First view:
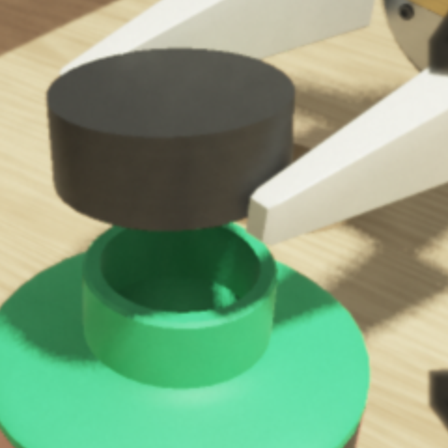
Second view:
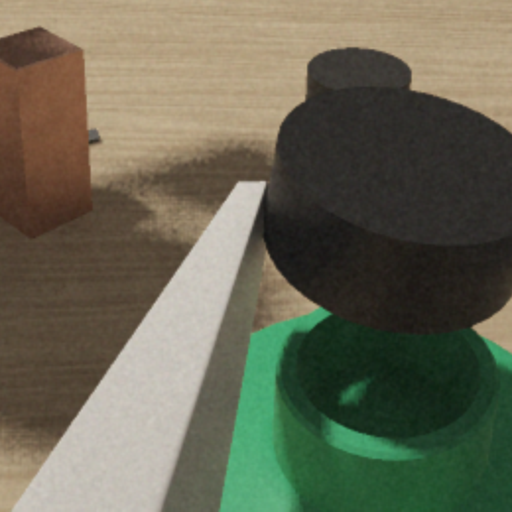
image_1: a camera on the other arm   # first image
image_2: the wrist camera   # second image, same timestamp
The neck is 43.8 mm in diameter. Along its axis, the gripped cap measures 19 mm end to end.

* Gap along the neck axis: 25.7 mm

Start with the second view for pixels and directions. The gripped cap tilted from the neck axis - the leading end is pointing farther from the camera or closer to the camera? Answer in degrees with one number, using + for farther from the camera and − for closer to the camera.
1

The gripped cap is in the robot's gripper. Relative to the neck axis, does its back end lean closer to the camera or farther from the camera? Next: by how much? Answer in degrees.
1° closer

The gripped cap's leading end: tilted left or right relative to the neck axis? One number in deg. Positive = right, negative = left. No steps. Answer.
-7
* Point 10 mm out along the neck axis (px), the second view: [393, 324]
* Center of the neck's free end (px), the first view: [180, 262]
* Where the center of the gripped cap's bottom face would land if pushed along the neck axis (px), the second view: [381, 345]
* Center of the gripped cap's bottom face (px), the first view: [172, 174]

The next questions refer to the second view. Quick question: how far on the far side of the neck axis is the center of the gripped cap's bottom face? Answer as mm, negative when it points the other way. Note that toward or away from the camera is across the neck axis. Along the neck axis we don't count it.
5.0
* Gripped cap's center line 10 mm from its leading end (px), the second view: [403, 197]
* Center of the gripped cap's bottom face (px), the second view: [392, 239]
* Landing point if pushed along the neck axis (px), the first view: [169, 274]
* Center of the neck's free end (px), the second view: [388, 364]
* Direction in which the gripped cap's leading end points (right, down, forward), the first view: [0.04, 0.85, 0.52]
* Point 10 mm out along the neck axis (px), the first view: [181, 225]

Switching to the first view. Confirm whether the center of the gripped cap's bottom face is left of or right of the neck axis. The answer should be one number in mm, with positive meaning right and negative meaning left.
-2.4

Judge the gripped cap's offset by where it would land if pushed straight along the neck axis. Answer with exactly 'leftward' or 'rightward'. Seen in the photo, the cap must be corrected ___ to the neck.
rightward
